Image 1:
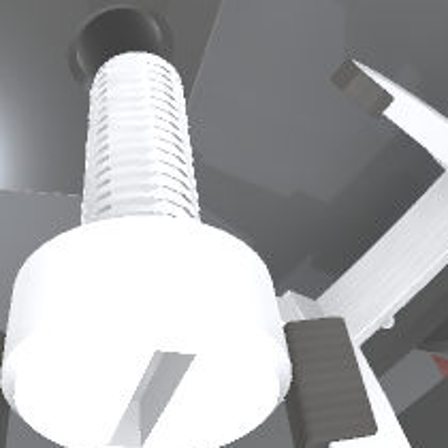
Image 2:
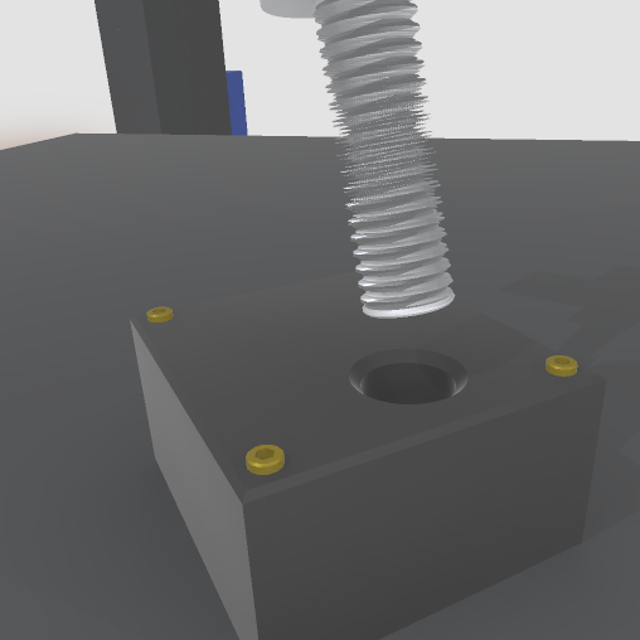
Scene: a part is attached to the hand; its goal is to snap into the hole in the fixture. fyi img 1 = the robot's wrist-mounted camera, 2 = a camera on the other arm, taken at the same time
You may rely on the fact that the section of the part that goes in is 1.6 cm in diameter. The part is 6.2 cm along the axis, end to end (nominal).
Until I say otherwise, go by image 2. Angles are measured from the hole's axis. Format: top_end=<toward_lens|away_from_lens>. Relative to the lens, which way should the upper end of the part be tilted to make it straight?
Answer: top_end=toward_lens

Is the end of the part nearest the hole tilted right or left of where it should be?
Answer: right

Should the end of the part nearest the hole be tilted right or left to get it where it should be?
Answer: left
